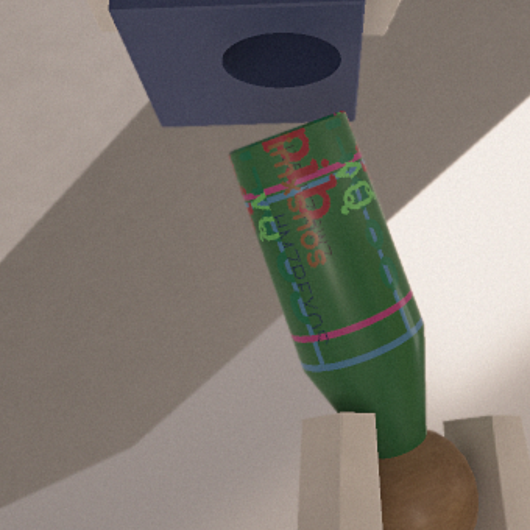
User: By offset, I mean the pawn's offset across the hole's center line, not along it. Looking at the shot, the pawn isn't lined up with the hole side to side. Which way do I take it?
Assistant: Left
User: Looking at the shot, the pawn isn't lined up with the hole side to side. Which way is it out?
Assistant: Right
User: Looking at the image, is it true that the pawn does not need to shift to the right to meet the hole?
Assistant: Yes
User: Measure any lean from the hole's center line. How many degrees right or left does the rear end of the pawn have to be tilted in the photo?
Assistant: 19° left.
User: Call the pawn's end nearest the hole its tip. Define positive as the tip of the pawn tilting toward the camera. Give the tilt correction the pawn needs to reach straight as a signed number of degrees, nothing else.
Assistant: -22
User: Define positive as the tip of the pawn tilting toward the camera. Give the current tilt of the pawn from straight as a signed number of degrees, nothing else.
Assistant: 22
